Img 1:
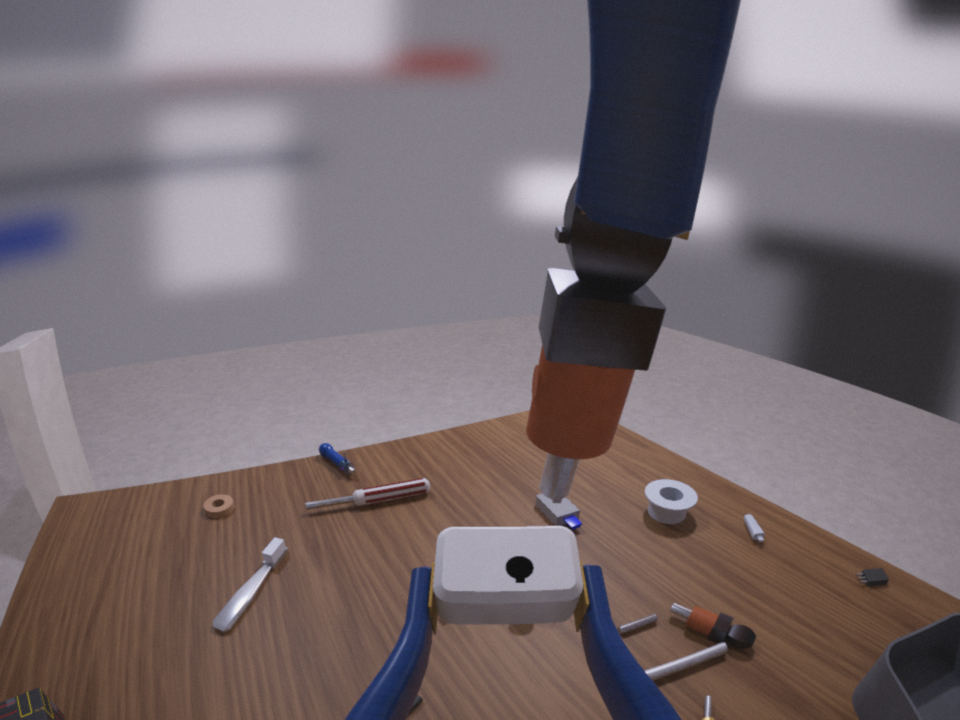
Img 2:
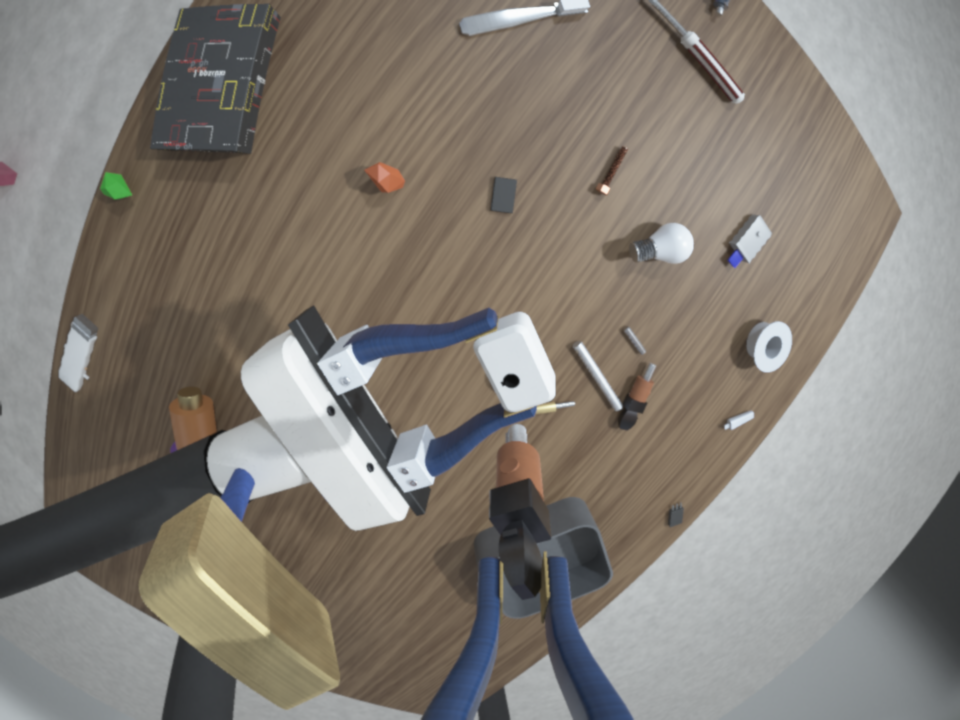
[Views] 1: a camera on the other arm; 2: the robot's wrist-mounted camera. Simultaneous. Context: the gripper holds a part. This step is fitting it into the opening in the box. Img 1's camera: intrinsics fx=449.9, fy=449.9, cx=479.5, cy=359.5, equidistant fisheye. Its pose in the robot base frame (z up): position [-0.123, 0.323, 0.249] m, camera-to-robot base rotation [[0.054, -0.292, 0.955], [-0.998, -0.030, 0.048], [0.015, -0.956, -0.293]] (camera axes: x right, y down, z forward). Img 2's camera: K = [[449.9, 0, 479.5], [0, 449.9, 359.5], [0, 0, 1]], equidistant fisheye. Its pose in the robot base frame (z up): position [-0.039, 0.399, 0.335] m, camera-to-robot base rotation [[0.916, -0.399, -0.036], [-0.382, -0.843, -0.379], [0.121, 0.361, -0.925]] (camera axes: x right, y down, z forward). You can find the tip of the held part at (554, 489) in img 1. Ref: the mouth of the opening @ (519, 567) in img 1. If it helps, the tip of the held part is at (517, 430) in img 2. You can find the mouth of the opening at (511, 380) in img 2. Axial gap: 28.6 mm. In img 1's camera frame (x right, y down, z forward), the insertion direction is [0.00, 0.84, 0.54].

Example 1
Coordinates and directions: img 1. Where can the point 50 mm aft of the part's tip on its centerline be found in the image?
(611, 257)

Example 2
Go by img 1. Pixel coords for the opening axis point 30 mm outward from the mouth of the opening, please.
(528, 493)

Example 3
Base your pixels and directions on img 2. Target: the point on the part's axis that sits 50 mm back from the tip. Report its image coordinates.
(521, 542)

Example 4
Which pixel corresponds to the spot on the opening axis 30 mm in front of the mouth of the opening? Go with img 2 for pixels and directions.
(505, 422)

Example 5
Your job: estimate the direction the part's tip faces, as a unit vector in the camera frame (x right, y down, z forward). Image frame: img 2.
[0.04, -0.51, 0.86]

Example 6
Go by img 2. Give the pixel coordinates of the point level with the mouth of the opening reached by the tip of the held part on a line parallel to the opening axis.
(521, 390)

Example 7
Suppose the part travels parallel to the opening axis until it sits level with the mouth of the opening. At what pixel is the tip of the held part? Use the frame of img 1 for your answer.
(541, 559)

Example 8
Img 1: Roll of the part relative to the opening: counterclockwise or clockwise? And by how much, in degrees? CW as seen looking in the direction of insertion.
clockwise, 1°

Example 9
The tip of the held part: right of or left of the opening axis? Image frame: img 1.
right

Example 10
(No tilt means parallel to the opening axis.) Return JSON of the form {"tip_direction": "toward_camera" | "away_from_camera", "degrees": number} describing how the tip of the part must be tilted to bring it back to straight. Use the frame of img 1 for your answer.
{"tip_direction": "away_from_camera", "degrees": 5}

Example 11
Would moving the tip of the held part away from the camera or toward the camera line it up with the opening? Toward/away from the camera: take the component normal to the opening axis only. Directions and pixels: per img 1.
toward

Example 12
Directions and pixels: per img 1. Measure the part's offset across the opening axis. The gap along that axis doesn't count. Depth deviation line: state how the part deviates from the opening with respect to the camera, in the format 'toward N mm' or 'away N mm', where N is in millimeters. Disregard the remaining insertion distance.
away 3.2 mm

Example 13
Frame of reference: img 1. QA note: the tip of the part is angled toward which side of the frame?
Left

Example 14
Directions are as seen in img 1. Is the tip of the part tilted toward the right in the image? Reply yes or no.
no
